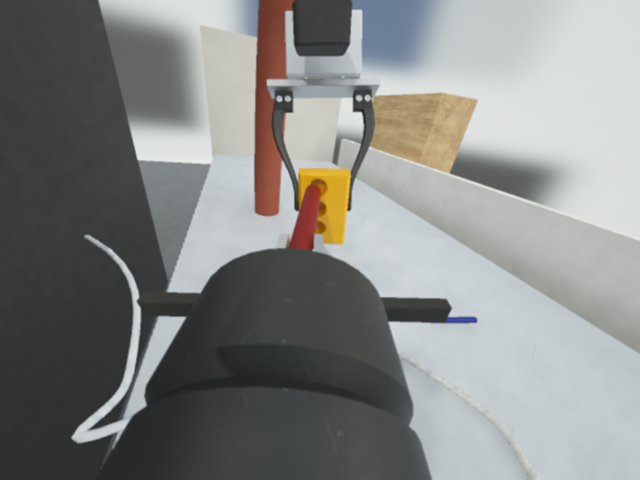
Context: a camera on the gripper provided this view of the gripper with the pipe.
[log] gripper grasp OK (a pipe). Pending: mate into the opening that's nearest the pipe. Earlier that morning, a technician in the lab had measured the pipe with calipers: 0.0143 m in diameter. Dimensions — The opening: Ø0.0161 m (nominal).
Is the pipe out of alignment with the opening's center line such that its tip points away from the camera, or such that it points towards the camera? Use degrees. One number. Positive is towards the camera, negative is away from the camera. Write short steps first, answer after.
If it were straight, the pipe would be seen about 21° from end-on
It's seen about 21° from end-on
Its back end leans 21 - 21 = 0°
Answer: 0

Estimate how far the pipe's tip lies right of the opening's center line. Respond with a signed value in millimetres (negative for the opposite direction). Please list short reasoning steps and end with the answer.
Tip at (313, 192), opening at (318, 188)
Gap along the axis ≈ 11.0 mm
Pushed straight in, it lands at (313, 187)
Its miss has a component of 4.8 px left
Scale that way ≈ 1.09 px/mm
Offset = 4.8 / 1.09 = 4.4 mm
Answer: -4.4
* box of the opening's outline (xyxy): [309, 179, 326, 196]
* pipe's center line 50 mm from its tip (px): (307, 218)
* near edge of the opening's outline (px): (318, 179)
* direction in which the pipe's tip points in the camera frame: [0.08, -0.55, 0.83]
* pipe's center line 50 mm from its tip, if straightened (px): (311, 218)
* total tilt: 3°
